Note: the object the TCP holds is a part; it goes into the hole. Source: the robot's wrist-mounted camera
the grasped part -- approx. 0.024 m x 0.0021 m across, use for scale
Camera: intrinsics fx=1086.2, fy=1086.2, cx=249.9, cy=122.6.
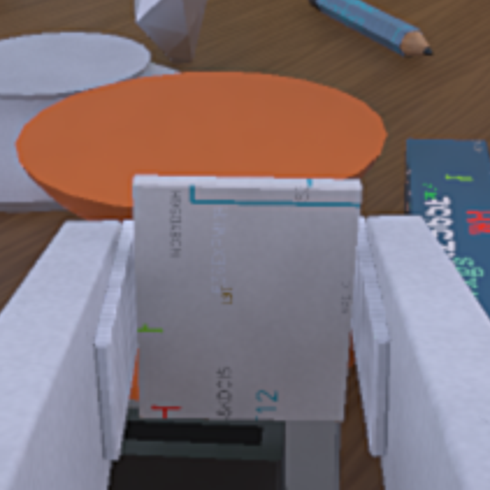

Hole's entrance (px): (156, 431)
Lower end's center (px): (241, 414)
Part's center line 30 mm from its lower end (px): (246, 197)
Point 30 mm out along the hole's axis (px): (143, 207)
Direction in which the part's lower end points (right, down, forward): [-0.02, 0.89, 0.46]
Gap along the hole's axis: 0.0031 m
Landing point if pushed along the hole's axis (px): (242, 436)
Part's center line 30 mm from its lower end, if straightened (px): (235, 184)
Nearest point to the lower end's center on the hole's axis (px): (155, 409)

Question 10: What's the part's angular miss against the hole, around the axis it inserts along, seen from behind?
5 degrees counterclockwise

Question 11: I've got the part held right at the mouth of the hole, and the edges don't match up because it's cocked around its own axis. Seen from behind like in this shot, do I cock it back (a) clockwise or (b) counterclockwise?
a

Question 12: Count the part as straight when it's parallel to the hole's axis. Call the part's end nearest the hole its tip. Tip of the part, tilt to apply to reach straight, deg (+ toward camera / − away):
6°

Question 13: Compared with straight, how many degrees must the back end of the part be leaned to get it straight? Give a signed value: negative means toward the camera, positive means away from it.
+6°

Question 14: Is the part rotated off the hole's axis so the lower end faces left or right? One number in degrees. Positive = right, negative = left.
-2

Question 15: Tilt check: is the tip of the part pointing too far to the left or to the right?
left

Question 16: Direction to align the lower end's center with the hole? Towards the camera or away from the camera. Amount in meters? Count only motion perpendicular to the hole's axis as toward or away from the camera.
Away, 0.0019 m

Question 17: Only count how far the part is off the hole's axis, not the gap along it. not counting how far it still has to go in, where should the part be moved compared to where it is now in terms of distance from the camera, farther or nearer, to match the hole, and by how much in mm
farther, 1.9 mm
